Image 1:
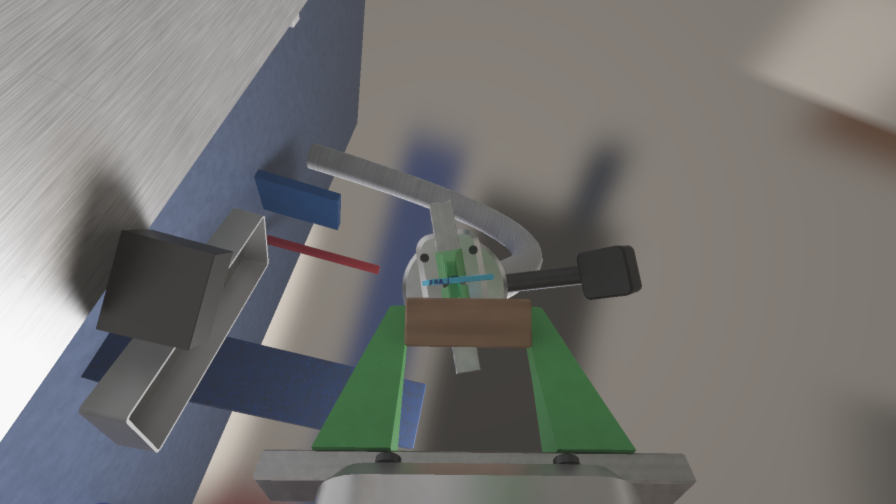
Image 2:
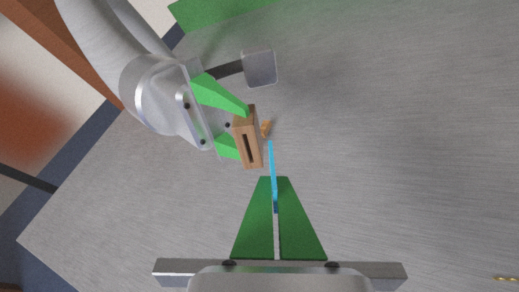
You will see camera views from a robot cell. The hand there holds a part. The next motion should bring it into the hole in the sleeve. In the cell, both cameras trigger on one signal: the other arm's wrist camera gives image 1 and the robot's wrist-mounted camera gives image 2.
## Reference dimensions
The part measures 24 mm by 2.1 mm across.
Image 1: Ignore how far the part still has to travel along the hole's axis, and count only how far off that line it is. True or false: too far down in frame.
False
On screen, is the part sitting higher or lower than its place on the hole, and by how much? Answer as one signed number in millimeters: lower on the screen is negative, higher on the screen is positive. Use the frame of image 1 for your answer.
+13 mm
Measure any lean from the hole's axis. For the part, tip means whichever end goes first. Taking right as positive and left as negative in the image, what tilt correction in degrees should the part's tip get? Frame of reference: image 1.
-8°
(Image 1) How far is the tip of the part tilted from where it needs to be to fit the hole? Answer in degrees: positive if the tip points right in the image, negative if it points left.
+8°
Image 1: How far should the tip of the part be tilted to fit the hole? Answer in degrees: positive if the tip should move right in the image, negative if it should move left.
-8°
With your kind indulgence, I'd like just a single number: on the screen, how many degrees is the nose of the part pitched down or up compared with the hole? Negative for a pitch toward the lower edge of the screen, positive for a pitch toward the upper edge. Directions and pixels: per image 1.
-2°
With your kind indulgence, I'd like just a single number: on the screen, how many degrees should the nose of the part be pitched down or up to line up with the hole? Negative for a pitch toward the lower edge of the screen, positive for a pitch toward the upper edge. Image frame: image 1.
+2°
